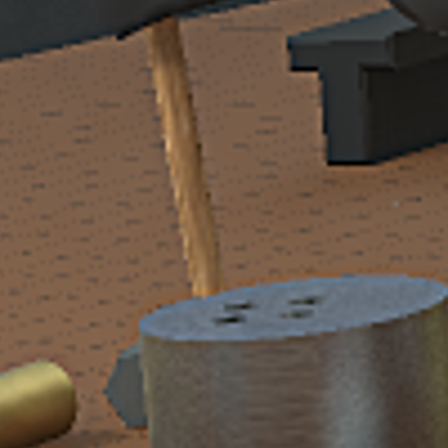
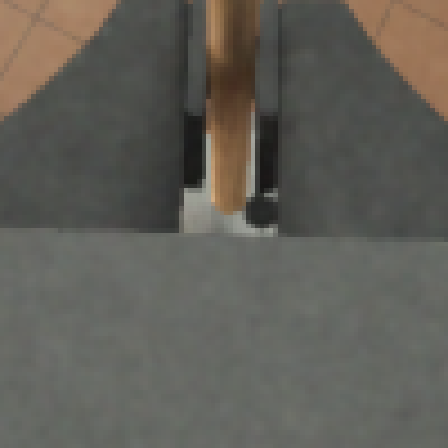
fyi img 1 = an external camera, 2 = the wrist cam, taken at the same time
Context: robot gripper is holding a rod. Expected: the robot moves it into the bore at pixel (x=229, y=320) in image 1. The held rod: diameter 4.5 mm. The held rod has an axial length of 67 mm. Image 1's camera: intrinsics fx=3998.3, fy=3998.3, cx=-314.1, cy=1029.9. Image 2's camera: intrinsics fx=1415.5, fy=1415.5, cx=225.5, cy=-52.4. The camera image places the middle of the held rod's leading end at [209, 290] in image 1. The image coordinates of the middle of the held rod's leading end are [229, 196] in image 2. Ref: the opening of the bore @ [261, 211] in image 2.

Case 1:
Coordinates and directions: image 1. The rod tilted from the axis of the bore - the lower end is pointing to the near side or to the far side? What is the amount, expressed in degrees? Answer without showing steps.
10° to the far side
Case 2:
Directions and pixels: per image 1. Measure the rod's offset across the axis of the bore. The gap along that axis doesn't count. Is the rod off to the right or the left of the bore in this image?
The left
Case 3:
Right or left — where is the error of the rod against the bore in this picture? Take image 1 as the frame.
Left
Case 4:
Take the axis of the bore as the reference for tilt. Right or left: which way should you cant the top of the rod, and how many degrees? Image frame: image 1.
Right, 5 degrees
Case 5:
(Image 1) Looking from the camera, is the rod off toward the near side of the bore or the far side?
Near side
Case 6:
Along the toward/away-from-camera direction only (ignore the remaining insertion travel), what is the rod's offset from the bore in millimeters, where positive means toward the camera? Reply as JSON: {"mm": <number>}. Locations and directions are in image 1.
{"mm": 5}
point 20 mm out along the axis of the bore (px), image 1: [215, 172]
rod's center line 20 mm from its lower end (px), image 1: [183, 148]
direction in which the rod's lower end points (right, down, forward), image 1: [0.23, 0.85, 0.47]
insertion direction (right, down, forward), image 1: [0.14, 0.93, 0.33]
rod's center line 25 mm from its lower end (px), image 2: [230, 131]
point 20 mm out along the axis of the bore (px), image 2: [300, 167]
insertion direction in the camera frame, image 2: [-0.20, 0.42, 0.89]
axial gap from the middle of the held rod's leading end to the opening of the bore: 5 mm
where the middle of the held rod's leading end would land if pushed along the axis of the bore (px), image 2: [220, 207]
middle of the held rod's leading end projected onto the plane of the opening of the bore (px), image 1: [213, 328]
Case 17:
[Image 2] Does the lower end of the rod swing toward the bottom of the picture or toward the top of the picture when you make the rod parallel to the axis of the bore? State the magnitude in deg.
1° up
